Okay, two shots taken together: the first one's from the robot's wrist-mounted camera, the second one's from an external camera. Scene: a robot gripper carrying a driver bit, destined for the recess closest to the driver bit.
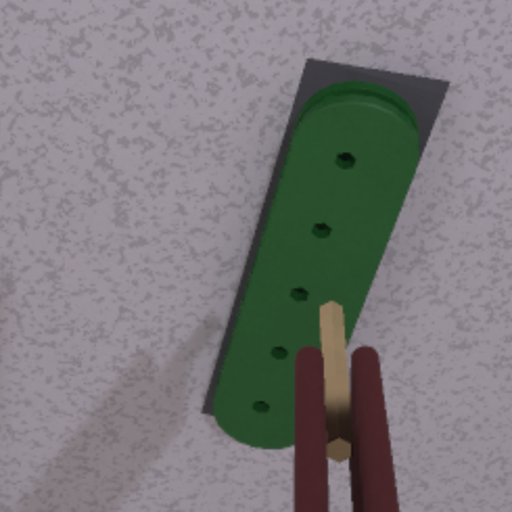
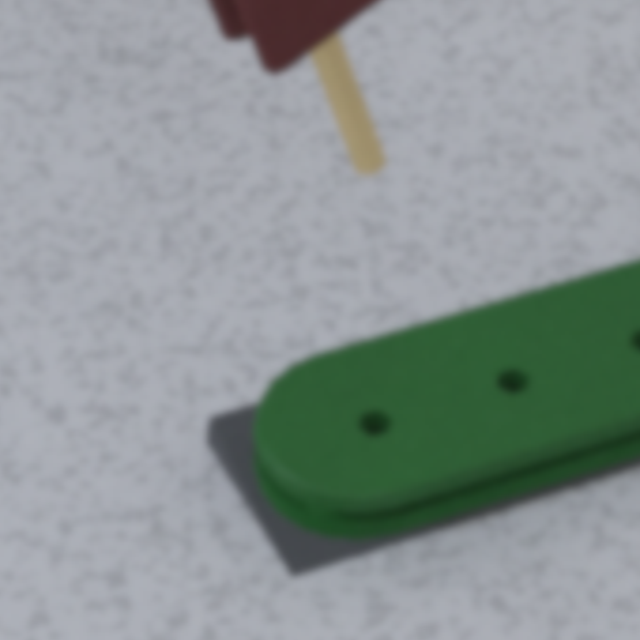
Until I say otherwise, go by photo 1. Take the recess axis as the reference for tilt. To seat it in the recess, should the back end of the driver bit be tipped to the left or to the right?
left

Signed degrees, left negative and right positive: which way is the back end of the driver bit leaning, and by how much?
+4°

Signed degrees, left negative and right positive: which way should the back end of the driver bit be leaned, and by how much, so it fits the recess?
-4°

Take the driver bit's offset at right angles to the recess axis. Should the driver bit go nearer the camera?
No

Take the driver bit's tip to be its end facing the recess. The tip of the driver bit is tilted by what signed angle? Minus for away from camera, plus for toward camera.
-16°

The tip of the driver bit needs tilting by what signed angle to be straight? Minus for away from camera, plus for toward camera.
+16°

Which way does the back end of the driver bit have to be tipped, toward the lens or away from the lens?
Away from the lens
